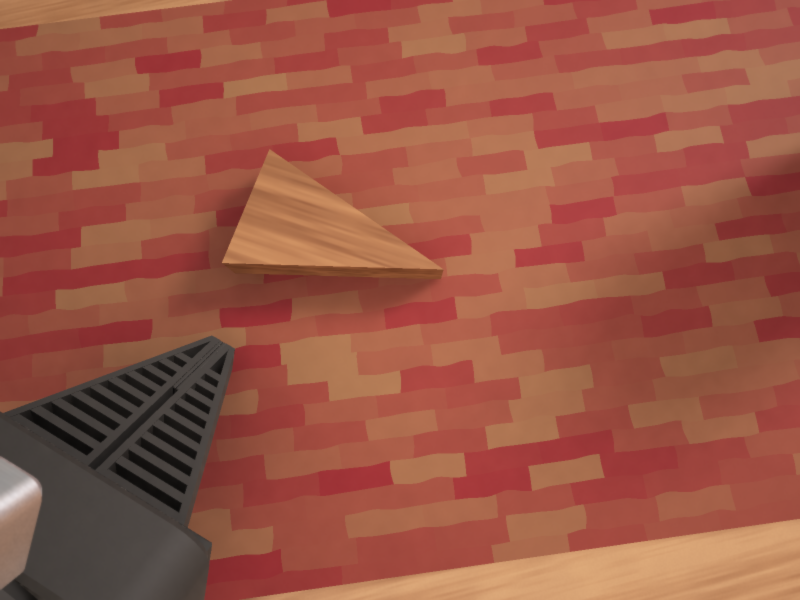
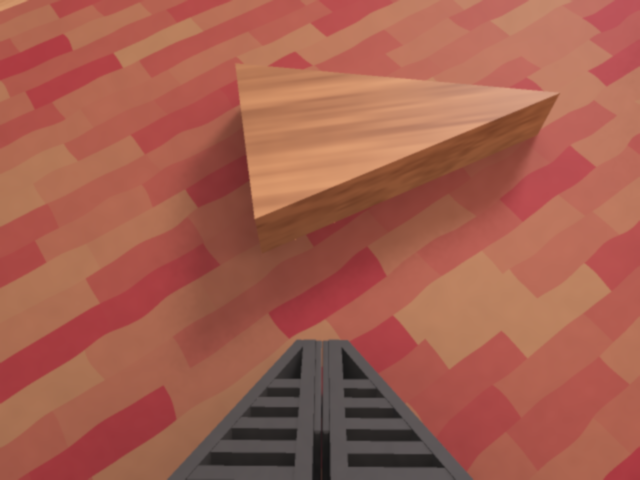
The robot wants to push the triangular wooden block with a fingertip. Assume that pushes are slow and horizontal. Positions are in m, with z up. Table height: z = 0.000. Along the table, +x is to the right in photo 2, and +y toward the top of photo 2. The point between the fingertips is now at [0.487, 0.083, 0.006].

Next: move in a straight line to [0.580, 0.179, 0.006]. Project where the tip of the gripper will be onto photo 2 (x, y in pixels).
[617, 67]

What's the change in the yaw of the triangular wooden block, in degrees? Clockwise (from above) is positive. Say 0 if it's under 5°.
0

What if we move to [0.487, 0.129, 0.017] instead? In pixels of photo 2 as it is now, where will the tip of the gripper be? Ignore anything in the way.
[321, 169]

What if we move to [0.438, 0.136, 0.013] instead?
[136, 160]

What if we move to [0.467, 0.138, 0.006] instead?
[252, 170]
